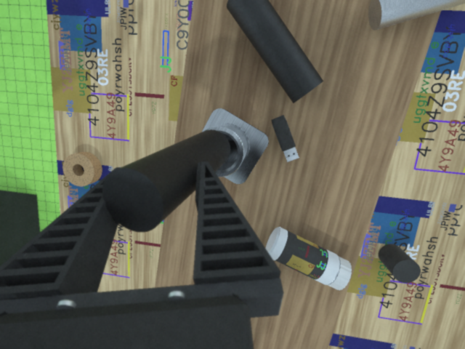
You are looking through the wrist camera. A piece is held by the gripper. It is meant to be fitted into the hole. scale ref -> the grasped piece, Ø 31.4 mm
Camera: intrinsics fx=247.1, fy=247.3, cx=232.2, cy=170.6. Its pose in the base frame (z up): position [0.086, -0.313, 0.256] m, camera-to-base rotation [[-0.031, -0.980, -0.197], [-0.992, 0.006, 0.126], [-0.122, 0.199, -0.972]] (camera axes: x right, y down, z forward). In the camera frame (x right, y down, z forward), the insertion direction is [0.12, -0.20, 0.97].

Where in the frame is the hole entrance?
(218, 152)
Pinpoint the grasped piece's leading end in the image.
(212, 148)
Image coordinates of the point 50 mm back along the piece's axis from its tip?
(184, 166)
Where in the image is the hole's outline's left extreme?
(199, 152)
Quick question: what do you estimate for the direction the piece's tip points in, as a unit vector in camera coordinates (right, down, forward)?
[0.27, -0.31, 0.91]
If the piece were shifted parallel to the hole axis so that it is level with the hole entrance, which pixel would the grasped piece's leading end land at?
(213, 148)
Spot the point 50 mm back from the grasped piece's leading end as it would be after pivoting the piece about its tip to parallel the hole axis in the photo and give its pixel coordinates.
(196, 157)
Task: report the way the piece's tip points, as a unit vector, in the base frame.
[0.12, -0.16, -0.98]
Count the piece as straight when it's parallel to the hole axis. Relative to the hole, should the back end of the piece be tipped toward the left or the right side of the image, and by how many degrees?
Toward the right side, 9 degrees
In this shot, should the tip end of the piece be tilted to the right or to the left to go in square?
It should be tilted to the left.
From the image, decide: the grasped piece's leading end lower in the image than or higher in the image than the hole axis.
Higher
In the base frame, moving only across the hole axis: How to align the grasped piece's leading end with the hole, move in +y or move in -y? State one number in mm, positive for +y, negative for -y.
-4.6
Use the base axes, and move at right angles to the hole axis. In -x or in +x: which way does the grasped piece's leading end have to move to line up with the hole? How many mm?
-x, 3.5 mm
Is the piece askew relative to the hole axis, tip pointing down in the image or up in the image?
Up
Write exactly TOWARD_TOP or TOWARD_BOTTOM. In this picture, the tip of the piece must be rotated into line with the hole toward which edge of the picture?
TOWARD_BOTTOM
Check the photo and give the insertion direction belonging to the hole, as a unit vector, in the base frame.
[0.00, 0.00, -1.00]
